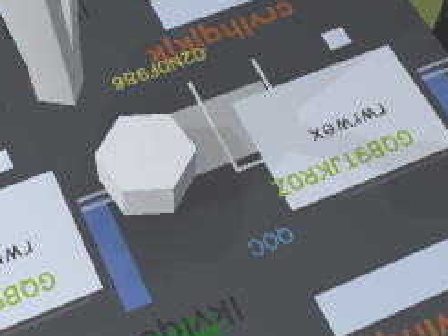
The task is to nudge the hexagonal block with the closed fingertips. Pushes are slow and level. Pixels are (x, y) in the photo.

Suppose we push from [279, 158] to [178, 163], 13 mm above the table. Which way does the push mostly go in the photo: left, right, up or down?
left

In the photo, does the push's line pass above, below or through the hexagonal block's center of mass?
Through it

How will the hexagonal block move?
It slides along with almost no turn.
